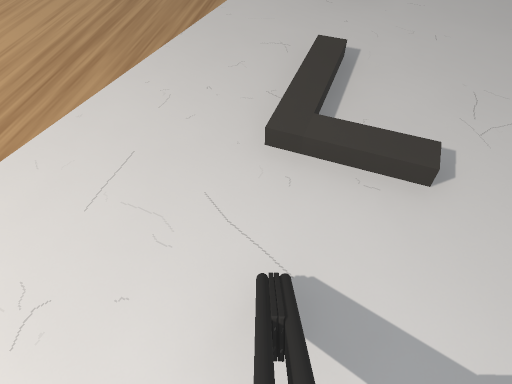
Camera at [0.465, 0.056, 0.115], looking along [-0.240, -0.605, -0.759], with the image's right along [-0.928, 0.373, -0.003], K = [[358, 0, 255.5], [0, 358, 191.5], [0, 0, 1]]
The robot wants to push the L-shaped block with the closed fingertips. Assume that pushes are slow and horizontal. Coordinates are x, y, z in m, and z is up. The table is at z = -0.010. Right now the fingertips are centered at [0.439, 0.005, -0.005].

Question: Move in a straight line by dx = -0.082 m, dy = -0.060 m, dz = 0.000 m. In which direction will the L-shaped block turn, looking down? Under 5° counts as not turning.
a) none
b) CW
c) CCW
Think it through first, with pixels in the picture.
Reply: The push goes from [273, 289] to [372, 132].
In the picture, it goes mostly up.
The center of mass is at [330, 106].
The push's line passes right of the center of mass.
Pushing up, right of the center of mass, turns it counterclockwise.
Answer: c

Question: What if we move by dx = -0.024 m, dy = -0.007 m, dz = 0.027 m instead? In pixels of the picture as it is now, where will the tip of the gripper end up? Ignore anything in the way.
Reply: [333, 208]
